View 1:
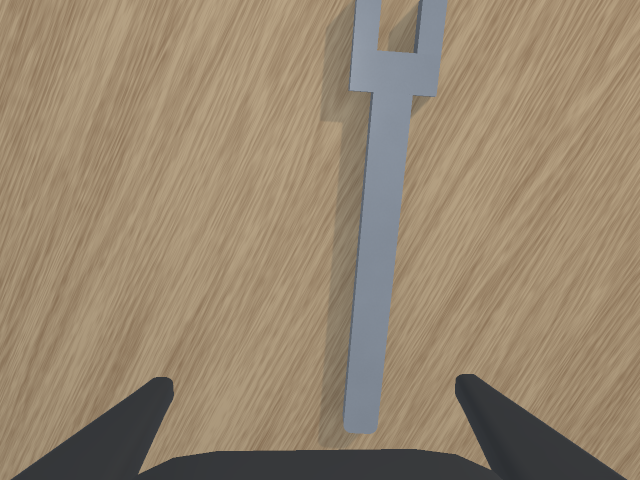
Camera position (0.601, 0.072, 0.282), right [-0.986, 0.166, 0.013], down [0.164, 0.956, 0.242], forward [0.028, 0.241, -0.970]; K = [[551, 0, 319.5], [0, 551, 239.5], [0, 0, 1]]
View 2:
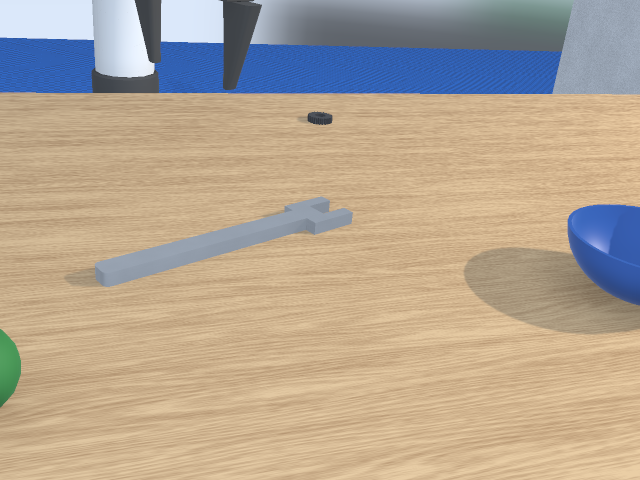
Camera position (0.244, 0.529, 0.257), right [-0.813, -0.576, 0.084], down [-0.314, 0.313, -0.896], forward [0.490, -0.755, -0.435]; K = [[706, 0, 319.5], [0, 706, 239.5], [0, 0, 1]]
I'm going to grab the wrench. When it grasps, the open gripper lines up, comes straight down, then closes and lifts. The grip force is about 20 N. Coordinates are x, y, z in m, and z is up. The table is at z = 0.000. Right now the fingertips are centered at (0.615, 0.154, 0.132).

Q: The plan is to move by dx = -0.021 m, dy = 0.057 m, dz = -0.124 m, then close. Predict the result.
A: It swings in the fingers, since they grip too far from its center of mass.
